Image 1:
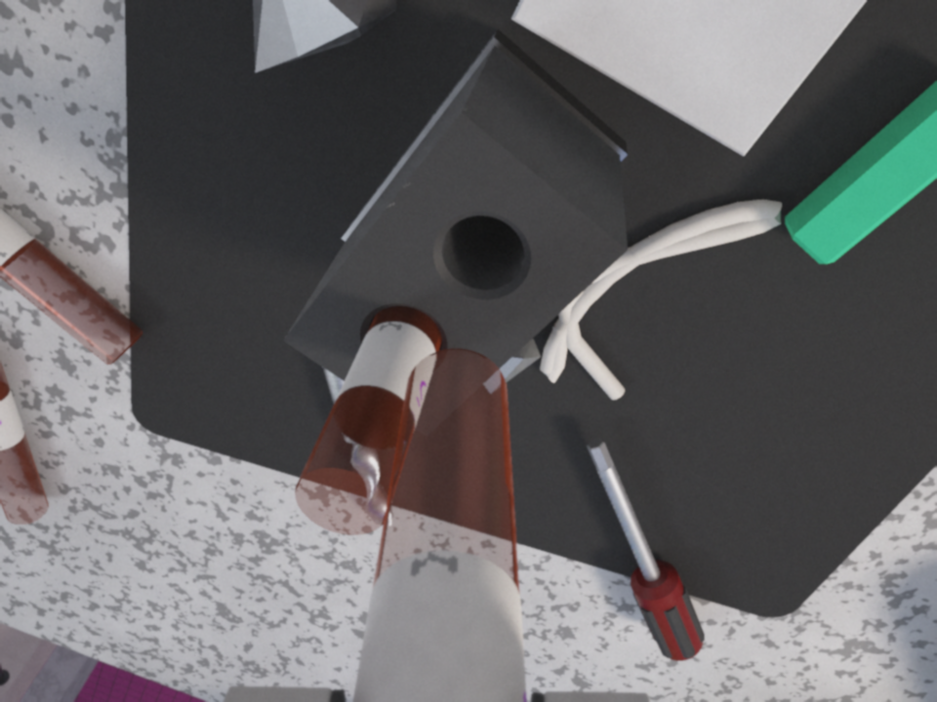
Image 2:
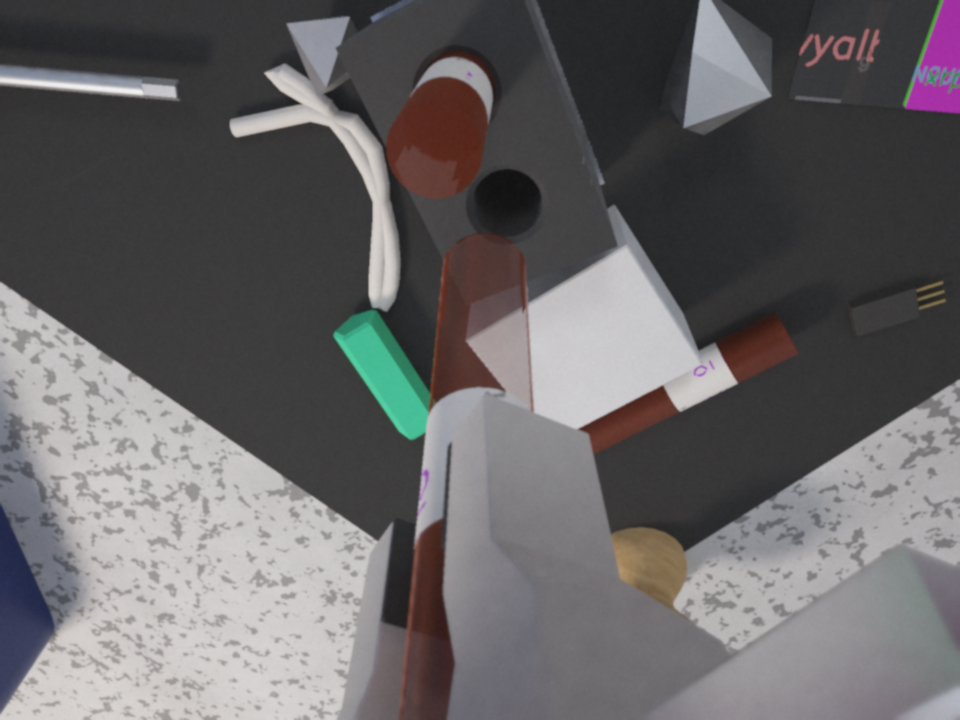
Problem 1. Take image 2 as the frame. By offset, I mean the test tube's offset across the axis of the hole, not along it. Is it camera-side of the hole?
Yes.

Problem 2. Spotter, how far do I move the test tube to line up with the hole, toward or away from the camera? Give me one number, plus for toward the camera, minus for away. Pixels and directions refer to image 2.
-0.6 mm

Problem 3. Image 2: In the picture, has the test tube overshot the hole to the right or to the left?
It has overshot to the left.

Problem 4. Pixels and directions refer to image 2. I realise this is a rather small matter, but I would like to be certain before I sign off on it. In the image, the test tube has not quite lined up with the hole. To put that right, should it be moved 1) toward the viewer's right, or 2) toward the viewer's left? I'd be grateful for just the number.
1

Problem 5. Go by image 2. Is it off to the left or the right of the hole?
left

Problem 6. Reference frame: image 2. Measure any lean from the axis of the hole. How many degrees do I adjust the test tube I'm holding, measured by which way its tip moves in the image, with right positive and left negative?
3°

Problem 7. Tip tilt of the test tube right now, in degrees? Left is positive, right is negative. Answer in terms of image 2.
+3°

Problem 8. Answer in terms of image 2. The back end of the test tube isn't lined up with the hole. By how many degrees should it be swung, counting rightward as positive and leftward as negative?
-3°

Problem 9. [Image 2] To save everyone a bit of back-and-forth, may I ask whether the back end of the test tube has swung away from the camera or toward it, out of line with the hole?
Away
